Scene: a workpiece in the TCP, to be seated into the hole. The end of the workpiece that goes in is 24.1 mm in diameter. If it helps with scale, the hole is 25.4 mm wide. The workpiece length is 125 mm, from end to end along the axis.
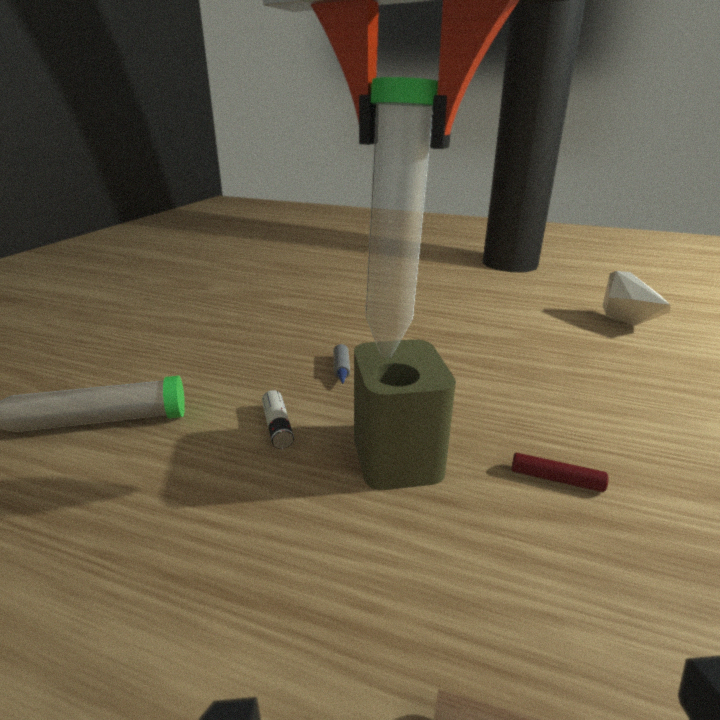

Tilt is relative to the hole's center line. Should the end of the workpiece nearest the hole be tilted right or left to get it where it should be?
right

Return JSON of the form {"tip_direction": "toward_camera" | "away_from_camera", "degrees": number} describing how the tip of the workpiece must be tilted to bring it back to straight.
{"tip_direction": "away_from_camera", "degrees": 3}

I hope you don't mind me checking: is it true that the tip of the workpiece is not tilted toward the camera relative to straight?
No

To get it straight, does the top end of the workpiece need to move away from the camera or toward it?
Toward

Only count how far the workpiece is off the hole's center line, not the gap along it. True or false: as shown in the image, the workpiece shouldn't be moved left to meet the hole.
True

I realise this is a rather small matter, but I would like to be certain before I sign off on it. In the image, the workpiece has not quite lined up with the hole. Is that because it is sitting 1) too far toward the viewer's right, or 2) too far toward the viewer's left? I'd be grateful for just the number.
2

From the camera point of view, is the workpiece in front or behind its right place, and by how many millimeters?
In front, 7 mm
